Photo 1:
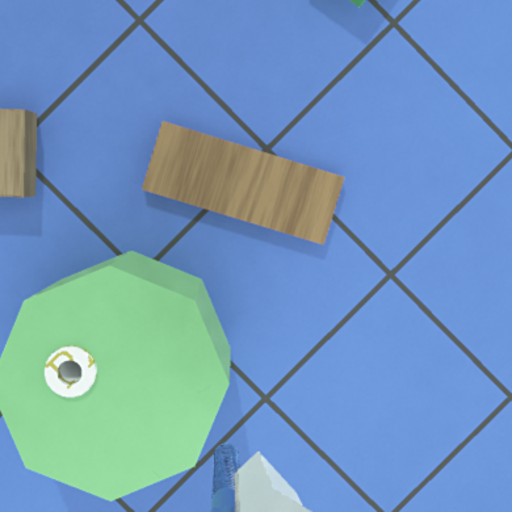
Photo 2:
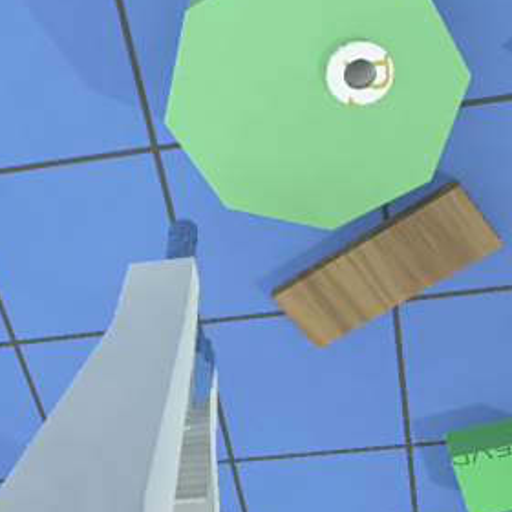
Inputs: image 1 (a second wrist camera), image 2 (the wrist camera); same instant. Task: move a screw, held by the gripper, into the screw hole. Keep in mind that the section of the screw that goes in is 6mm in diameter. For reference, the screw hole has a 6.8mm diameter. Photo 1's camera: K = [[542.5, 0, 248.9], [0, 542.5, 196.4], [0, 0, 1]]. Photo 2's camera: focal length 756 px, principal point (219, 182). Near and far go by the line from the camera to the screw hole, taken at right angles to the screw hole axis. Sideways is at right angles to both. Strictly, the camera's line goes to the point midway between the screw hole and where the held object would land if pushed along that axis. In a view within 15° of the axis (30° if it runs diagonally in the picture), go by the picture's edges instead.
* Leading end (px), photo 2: (183, 229)
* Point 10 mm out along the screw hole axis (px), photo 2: (365, 92)
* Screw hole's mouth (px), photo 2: (360, 74)
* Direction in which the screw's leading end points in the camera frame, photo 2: [0.02, -0.51, 0.86]
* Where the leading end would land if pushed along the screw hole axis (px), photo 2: (191, 188)
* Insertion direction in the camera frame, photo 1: [-0.02, -0.03, 1.00]
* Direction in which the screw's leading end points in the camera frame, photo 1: [-0.04, 0.03, 1.00]
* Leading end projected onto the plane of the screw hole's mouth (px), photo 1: (227, 420)
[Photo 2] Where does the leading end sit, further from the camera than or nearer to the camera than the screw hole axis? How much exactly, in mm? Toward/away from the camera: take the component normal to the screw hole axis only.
26 mm further
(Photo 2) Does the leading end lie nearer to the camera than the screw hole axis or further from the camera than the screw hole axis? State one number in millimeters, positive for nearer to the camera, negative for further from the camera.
-26
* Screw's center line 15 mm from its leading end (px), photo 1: (226, 486)
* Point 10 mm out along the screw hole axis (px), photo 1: (57, 387)
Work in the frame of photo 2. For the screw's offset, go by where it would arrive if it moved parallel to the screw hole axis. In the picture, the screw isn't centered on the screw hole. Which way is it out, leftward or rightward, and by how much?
Leftward, 36 mm
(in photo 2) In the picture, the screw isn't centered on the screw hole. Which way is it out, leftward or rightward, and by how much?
Leftward, 36 mm
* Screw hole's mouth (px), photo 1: (69, 372)
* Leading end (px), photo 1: (226, 454)
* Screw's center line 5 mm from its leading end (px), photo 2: (182, 244)
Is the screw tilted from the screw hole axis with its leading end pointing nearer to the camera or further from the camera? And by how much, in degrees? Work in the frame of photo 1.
4° further
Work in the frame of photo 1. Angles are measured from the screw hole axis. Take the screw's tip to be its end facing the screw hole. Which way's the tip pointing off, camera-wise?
Away from the camera.
